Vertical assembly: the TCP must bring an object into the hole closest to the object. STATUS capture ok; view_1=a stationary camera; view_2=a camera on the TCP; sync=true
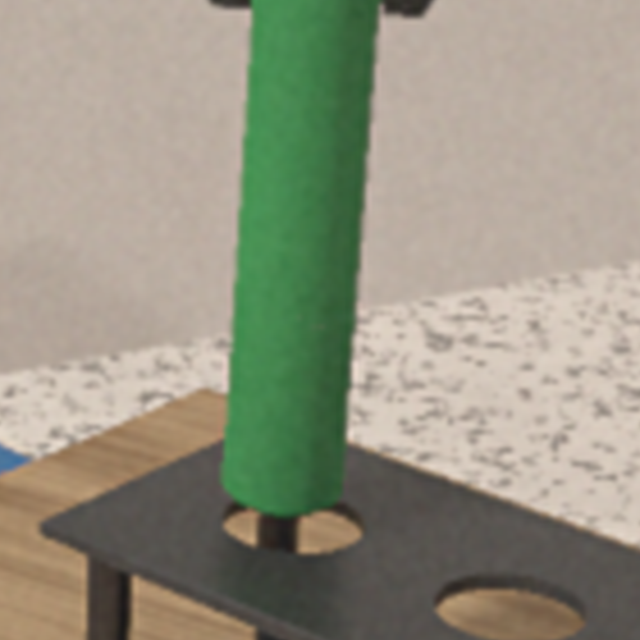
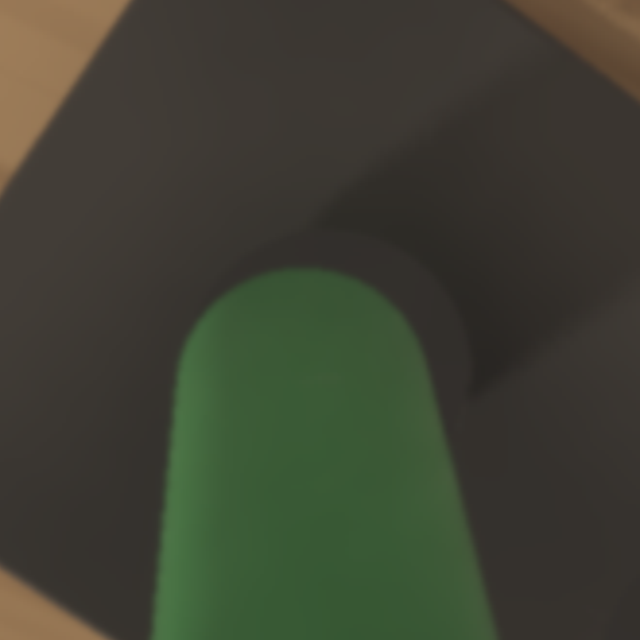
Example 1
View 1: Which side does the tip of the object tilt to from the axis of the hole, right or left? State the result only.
left

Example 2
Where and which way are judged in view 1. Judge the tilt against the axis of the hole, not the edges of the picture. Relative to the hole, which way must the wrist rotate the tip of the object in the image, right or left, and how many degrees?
Right, 2 degrees

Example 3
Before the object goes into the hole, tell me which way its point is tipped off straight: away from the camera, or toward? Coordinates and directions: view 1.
Away

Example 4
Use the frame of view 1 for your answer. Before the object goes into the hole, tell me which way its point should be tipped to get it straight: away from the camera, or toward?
Toward
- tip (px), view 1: (281, 491)
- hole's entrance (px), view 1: (293, 521)
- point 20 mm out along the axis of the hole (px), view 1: (298, 349)
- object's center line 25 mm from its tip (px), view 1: (296, 282)
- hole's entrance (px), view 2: (328, 373)
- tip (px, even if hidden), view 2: (302, 387)
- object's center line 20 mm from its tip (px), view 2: (311, 501)
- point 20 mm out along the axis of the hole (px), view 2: (325, 453)
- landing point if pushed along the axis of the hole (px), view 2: (303, 375)
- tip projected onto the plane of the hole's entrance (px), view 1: (280, 520)

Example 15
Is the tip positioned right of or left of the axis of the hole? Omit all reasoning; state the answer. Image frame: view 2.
left

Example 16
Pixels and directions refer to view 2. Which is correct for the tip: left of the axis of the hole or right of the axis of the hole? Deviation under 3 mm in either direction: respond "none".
none
